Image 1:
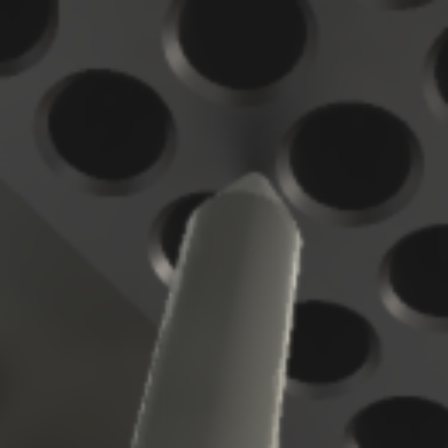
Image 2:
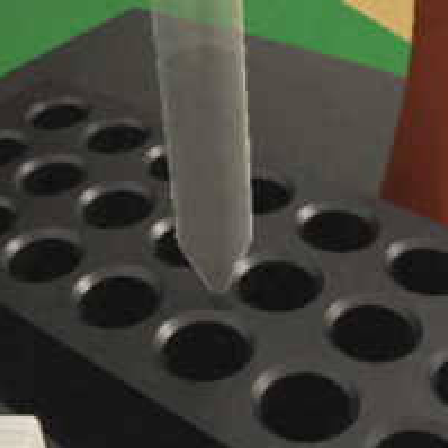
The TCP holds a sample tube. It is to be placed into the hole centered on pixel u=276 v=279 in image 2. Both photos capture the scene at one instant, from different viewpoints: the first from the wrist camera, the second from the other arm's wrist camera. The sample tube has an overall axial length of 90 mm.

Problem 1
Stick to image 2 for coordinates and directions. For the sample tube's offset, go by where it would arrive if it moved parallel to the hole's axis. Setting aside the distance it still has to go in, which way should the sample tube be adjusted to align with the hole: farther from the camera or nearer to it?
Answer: Farther

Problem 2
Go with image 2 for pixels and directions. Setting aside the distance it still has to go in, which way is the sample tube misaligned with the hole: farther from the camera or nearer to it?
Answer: Nearer

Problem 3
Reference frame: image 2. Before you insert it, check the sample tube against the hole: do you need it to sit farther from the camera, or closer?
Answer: Farther

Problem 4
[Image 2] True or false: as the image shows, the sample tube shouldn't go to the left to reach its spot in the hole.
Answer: True

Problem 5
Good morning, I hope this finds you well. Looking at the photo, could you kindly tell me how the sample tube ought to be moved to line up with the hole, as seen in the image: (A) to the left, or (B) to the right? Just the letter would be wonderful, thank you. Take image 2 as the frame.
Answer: B

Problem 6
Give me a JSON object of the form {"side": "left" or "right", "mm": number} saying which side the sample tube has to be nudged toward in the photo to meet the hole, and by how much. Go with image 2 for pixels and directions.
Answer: {"side": "right", "mm": 11.8}
